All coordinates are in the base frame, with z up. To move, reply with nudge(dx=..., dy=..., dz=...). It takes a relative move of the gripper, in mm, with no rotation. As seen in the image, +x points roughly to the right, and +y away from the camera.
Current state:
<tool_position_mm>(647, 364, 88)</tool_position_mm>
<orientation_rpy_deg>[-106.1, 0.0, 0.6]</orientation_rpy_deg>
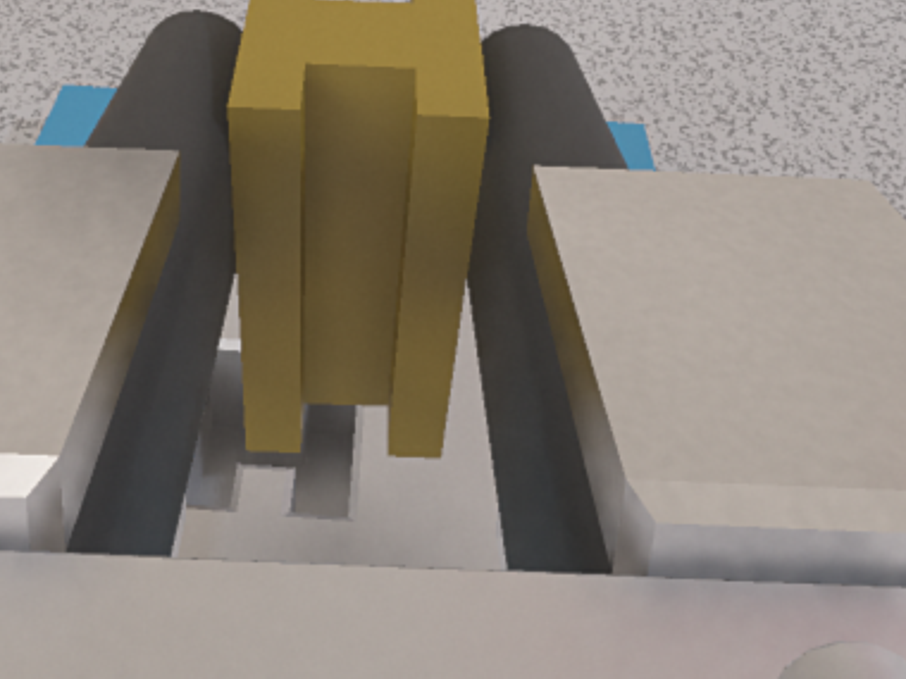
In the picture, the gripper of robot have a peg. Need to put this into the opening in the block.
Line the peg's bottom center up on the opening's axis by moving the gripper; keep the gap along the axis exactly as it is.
nudge(dx=-9, dy=7, dz=0)
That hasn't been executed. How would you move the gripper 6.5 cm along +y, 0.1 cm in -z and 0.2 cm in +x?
nudge(dx=2, dy=65, dz=-1)
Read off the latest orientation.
[-106.1, 0.0, 0.6]
